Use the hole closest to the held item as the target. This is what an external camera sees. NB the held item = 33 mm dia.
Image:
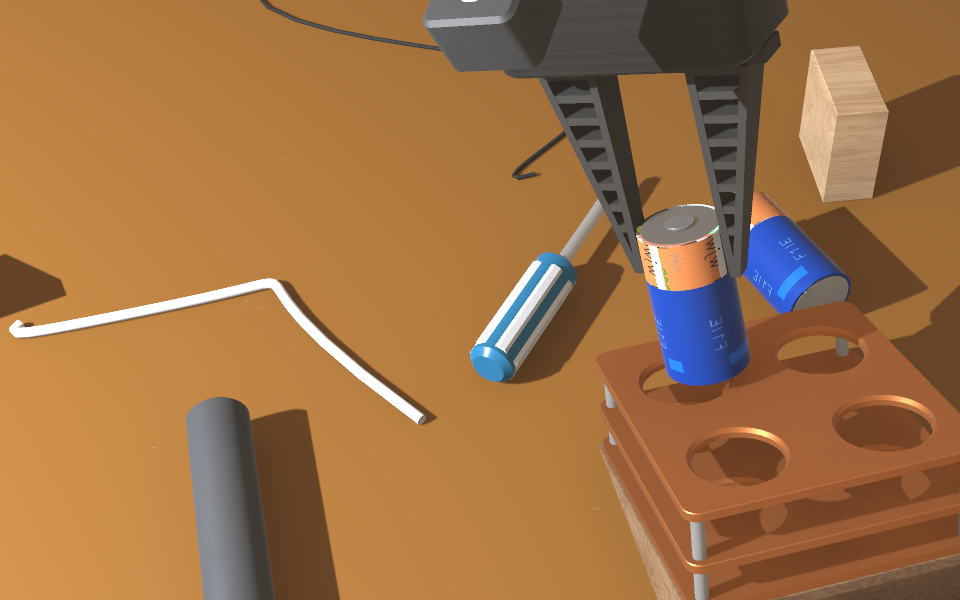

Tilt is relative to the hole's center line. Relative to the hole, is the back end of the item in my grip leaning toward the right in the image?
No
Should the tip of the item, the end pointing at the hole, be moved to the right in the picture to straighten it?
No
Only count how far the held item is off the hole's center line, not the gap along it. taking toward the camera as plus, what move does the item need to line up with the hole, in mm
+3 mm
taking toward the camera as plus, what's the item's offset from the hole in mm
-3 mm
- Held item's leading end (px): (708, 362)
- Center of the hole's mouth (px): (685, 379)
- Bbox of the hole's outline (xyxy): [642, 356, 729, 403]
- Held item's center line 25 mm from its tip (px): (696, 307)
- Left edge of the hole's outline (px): (642, 381)
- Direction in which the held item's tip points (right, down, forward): [0.24, 0.85, 0.46]
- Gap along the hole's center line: 5 mm
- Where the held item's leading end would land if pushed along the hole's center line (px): (708, 373)
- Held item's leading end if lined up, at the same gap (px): (685, 368)
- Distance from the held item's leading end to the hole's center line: 10 mm
